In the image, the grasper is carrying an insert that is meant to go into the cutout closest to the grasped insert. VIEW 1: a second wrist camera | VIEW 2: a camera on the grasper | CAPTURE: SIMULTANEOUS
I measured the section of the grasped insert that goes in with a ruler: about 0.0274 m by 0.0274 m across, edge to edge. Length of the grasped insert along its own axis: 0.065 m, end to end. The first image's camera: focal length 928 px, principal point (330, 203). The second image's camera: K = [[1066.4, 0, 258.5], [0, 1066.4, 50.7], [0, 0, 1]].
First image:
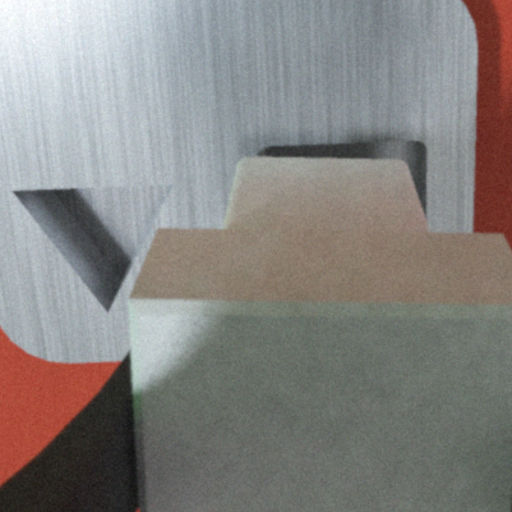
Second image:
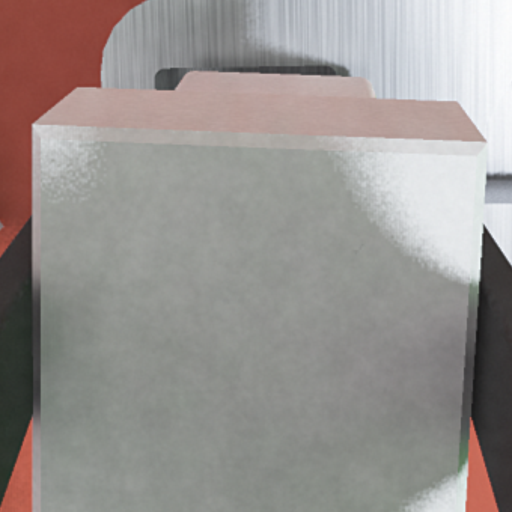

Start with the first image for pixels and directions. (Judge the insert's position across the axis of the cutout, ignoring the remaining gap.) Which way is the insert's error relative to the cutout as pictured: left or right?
Left

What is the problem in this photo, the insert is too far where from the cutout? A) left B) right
A

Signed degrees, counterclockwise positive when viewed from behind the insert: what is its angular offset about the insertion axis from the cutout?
-3.2

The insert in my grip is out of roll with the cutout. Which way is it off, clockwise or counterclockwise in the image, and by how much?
Clockwise, by 3.2°.
